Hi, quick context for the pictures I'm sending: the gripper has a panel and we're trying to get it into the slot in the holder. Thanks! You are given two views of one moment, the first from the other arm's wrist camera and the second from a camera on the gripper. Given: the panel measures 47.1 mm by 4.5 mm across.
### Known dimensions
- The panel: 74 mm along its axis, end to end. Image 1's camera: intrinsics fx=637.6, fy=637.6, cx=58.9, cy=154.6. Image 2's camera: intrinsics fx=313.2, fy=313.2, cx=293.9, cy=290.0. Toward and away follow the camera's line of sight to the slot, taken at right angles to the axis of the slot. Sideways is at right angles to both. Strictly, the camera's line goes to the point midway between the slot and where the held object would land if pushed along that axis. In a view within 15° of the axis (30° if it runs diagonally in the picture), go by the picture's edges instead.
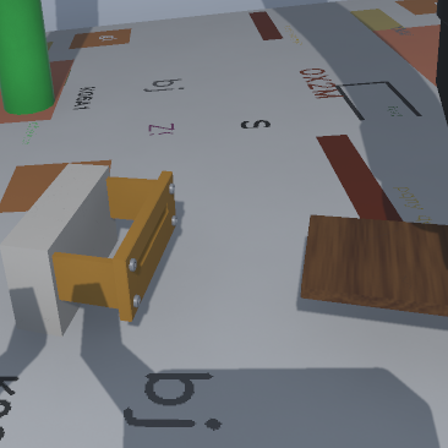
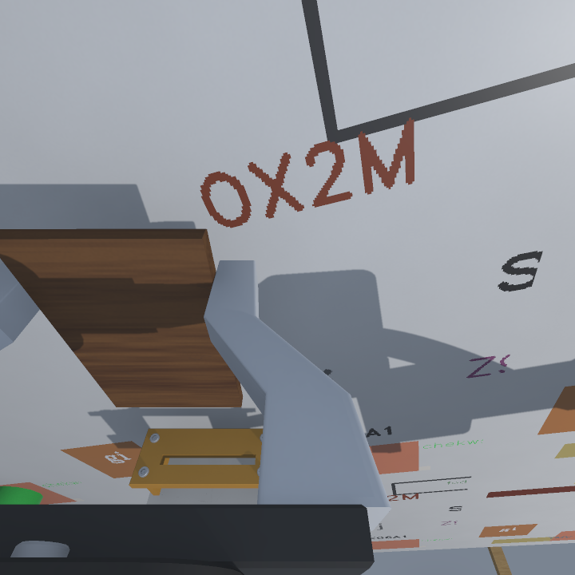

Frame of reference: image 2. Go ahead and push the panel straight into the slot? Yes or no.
Yes. It's lined up and straight, so push it straight in.
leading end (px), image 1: (305, 253)
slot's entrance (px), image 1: (153, 237)
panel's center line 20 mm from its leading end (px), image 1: (367, 259)
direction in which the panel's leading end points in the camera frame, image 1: [-0.91, -0.04, 0.41]
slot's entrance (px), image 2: (208, 459)
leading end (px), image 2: (180, 401)
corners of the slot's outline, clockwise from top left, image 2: (162, 454), (255, 454), (254, 464), (159, 464)
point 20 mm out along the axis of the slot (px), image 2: (200, 442)
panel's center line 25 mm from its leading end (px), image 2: (161, 363)
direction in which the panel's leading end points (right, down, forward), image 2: [0.00, 0.74, 0.67]
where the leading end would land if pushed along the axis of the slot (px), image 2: (208, 459)
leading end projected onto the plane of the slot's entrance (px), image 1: (153, 237)
